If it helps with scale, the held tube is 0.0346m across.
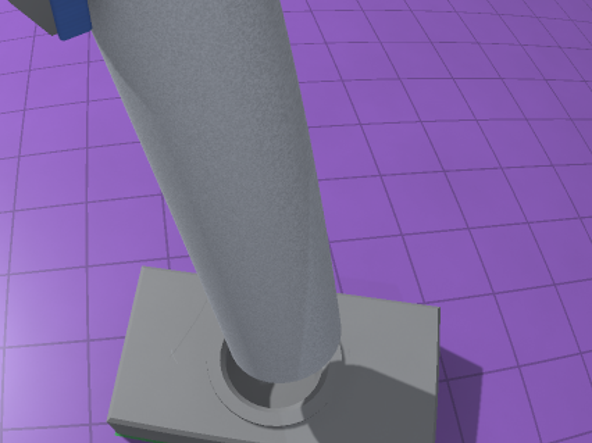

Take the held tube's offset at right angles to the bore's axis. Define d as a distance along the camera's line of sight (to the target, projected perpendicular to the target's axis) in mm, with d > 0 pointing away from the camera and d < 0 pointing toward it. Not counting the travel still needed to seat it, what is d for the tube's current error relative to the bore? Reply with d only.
-1
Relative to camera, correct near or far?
Far
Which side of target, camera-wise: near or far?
Near.
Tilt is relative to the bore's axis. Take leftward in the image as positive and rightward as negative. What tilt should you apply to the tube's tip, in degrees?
18°
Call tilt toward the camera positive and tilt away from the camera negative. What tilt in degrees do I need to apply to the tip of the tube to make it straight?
-10°
